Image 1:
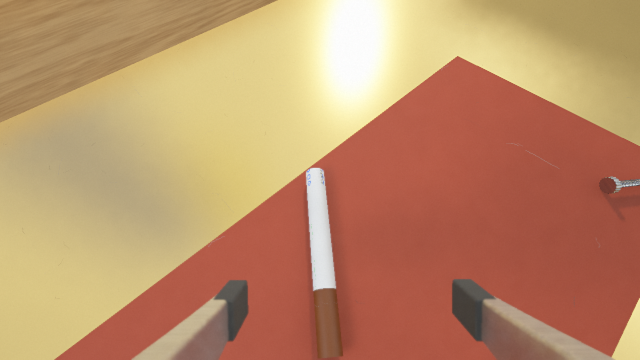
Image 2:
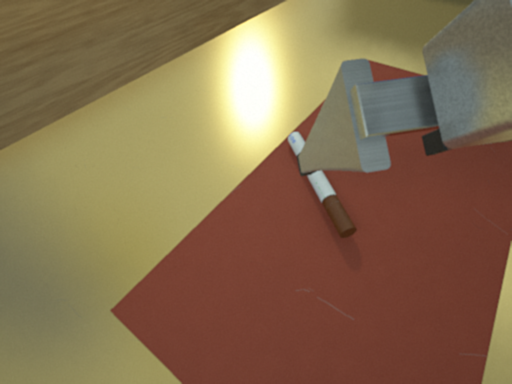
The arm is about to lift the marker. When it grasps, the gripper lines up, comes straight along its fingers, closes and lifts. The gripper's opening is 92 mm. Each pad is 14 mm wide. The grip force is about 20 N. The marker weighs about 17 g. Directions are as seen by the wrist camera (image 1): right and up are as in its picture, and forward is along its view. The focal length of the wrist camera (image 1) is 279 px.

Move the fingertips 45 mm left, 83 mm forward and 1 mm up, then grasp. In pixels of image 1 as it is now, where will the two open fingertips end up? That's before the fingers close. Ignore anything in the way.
(216, 249) and (338, 248)

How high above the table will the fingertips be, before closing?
12 mm

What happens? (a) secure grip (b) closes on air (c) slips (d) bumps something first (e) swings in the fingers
a

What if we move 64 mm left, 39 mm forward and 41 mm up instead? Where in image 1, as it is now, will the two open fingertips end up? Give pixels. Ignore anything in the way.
(158, 201) and (312, 199)

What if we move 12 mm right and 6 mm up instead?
(274, 284) and (478, 284)

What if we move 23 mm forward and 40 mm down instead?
(259, 353) and (431, 354)

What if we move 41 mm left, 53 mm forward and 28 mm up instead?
(206, 218) and (348, 217)

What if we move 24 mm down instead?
(248, 348) and (452, 349)

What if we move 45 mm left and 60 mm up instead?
(150, 166) and (352, 164)

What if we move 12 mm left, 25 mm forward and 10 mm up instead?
(238, 259) and (407, 258)
